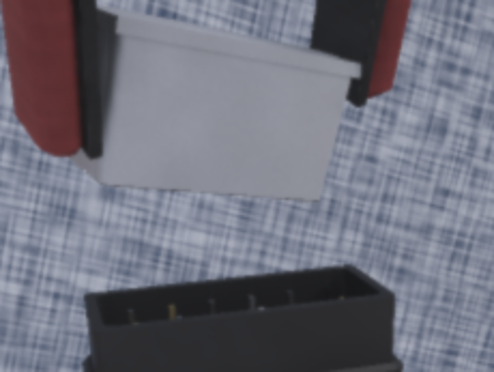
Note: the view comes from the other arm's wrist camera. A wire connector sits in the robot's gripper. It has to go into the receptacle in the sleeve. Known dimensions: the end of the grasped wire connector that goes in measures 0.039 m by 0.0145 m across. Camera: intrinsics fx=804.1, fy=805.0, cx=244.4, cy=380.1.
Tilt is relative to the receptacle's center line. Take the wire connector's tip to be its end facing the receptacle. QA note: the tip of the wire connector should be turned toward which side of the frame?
Right
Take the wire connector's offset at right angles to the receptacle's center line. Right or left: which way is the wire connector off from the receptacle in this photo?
It's off to the left.
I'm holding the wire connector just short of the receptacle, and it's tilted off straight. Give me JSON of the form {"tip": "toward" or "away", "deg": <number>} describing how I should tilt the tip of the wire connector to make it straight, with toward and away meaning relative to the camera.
{"tip": "toward", "deg": 3}
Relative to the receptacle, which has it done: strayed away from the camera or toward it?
away
